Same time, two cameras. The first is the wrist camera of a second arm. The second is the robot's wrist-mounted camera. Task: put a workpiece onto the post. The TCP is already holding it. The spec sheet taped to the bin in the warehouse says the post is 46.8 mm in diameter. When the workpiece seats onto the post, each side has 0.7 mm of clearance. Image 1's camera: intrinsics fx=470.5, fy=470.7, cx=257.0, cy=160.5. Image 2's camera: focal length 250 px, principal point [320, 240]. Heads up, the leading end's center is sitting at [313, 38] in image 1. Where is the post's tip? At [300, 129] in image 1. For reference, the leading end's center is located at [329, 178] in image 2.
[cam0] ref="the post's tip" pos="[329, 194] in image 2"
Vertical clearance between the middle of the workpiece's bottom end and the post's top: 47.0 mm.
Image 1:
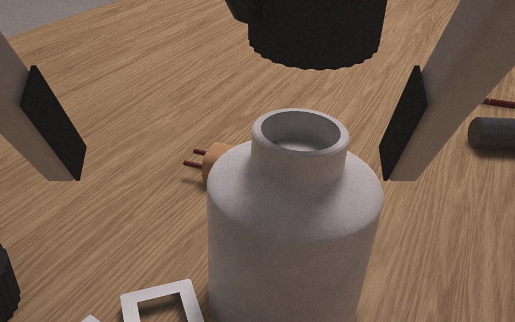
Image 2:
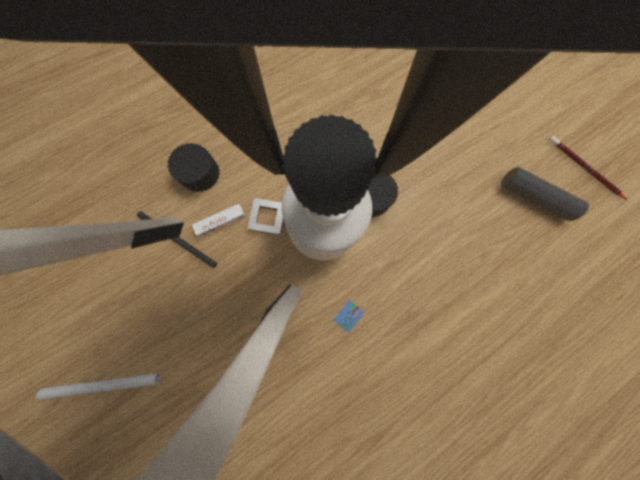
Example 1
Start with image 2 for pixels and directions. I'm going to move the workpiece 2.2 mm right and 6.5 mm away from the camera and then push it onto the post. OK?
Not yet. Swing the workpiece's rear end 4.2° right and 4.7° away from the camera, pivoting on its leading end. Then make that move, and guide it straight on.
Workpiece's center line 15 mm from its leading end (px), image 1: [316, 3]
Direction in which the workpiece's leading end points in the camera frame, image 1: [0.00, 0.77, 0.63]
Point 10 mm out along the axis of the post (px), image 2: [330, 190]
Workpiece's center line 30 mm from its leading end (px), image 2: [329, 158]
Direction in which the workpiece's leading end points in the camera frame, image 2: [0.05, 0.12, 0.99]
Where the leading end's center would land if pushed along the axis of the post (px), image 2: [325, 201]
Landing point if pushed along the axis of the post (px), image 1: [301, 137]
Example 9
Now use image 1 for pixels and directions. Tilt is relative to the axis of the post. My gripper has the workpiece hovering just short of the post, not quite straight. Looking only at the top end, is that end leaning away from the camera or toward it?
Toward the camera.
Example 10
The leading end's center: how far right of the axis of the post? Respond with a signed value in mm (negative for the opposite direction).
0.9
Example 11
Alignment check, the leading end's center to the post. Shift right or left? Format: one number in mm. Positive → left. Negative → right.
0.9
